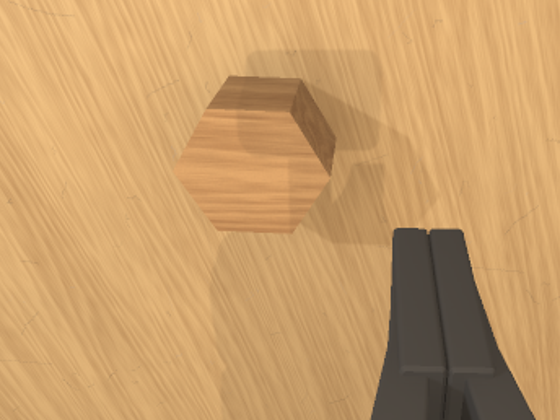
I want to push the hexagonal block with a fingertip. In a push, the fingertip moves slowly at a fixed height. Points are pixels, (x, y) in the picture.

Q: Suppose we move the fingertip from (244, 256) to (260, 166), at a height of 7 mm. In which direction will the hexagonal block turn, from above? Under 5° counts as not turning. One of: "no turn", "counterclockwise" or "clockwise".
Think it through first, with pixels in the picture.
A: In the picture, it goes mostly up.
The center of mass is at (259, 153). Projected to the push's height, it's at (264, 142).
The push's line passes through the center of mass.
Pushing up, through the center of mass, slides it with almost no turn.
Answer: no turn
